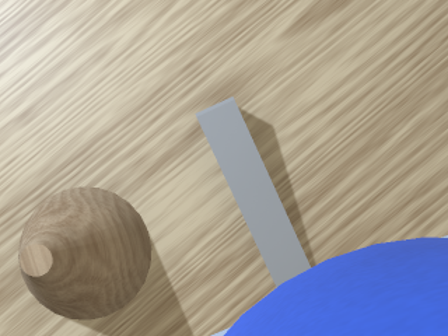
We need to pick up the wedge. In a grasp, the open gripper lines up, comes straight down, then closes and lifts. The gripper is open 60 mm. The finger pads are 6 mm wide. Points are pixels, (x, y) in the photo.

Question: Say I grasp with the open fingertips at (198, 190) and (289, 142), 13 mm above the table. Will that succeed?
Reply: Yes.
